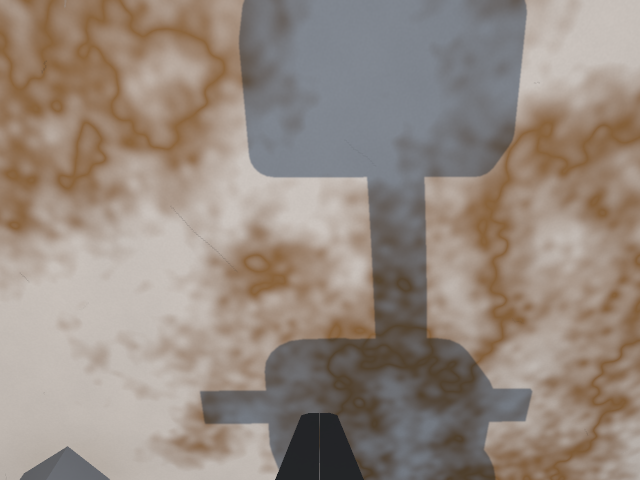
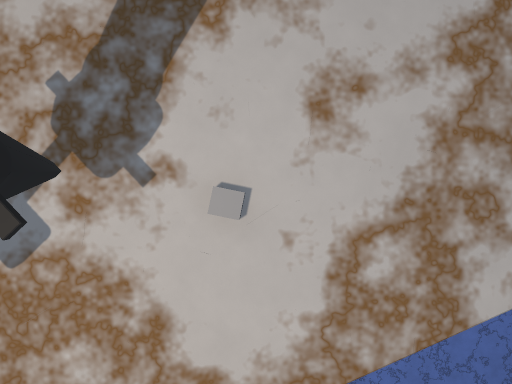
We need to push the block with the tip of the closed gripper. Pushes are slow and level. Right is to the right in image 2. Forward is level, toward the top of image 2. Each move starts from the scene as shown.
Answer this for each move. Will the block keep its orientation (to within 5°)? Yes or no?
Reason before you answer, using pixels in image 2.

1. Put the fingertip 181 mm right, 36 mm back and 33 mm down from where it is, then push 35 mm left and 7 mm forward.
Center of mass: [227, 202]
Path: [279, 213] to [239, 205]
The line of the push goes through the center of mass.
That leaves almost no lever to turn it.
Answer: Yes

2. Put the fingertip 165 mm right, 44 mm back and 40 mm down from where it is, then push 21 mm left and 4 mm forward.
Center of mass: [227, 202]
Path: [260, 221] to [236, 217]
Looking along the push, its line passes 11 mm left of the center of mass.
Pushing on the left turns it clockwise.
Answer: No

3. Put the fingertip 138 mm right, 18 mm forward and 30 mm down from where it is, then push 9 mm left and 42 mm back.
Center of mass: [227, 202]
Path: [229, 152] to [220, 199]
Looking along the push, its line passes 6 mm right of the center of mass.
Pushing on the right turns it counterclockwise.
Answer: No

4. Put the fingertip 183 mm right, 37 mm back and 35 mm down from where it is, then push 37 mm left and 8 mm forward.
Center of mass: [227, 202]
Path: [280, 214] to [239, 205]
The line of the push goes through the center of mass.
That leaves almost no lever to turn it.
Answer: Yes

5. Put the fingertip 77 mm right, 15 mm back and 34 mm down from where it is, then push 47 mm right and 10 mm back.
Center of mass: [227, 202]
Path: [162, 189] to [214, 200]
The line of the push goes through the center of mass.
That leaves almost no lever to turn it.
Answer: Yes
